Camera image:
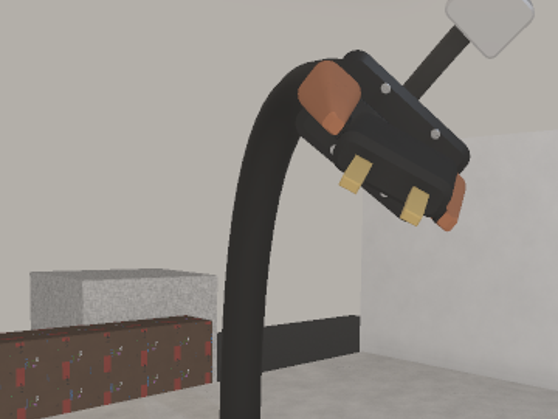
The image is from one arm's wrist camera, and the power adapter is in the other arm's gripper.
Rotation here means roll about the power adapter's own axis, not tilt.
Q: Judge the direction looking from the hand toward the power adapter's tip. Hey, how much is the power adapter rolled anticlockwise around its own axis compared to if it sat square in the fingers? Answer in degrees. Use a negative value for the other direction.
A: -14
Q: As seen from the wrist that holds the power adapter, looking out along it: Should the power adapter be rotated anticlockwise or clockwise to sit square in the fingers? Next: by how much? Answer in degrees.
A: anticlockwise, 14°
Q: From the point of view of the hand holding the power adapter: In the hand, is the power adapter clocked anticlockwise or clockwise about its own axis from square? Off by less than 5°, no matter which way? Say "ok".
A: clockwise
